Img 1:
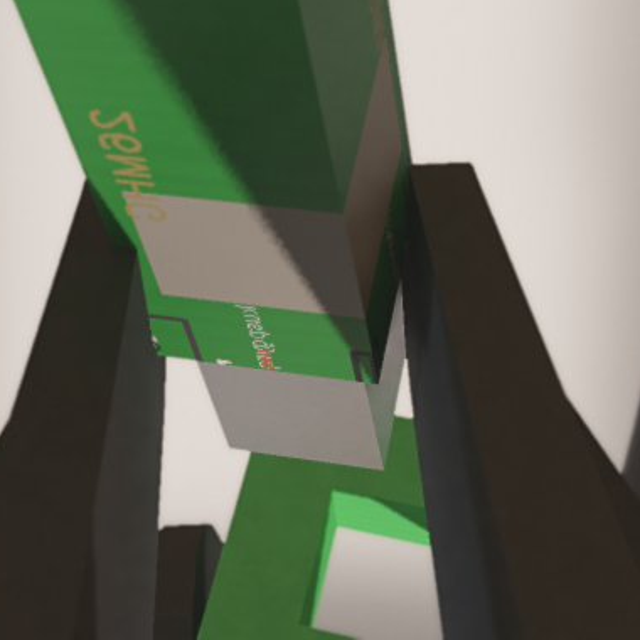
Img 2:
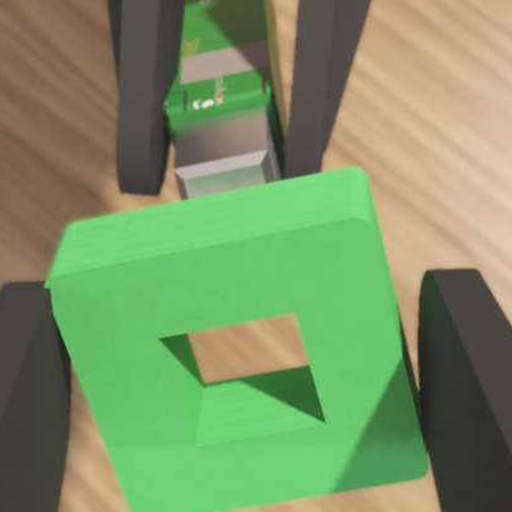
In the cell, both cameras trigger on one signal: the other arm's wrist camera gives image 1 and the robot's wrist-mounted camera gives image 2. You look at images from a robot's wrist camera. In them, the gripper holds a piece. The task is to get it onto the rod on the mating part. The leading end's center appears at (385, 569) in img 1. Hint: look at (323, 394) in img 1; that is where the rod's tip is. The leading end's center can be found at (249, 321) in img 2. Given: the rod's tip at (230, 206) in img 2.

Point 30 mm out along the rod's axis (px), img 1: (363, 546)
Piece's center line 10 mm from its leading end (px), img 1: (387, 605)
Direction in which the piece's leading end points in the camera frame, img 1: [-0.07, -0.61, -0.79]
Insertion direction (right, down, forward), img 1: [-0.14, -0.65, -0.75]
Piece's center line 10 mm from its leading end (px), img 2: (243, 381)
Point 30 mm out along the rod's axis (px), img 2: (231, 333)
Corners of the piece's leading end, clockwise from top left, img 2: (60, 223), (364, 162), (424, 412), (148, 459)
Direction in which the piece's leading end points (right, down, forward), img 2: [0.03, -0.45, 0.89]
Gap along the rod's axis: 30.8 mm
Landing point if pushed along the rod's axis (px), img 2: (245, 192)
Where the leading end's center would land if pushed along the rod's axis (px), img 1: (347, 415)

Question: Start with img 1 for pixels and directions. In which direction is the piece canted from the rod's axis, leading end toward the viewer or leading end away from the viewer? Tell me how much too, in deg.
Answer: Toward, 3°

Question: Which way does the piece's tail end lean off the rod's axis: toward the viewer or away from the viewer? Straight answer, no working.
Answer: Away

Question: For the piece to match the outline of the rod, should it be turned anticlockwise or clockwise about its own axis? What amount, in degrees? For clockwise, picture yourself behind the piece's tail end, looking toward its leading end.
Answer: Clockwise, 2°

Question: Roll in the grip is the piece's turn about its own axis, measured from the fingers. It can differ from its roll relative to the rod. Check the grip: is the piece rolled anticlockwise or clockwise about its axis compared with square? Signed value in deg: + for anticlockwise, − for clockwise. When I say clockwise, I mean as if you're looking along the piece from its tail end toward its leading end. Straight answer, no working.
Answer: +13

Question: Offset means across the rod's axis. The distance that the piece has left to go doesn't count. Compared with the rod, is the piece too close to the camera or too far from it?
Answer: Too close

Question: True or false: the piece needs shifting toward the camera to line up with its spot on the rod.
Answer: False

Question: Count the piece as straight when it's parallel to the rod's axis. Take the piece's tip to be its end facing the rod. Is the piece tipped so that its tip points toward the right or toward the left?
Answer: Its tip points toward the right.

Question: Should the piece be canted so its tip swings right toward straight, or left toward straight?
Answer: Left
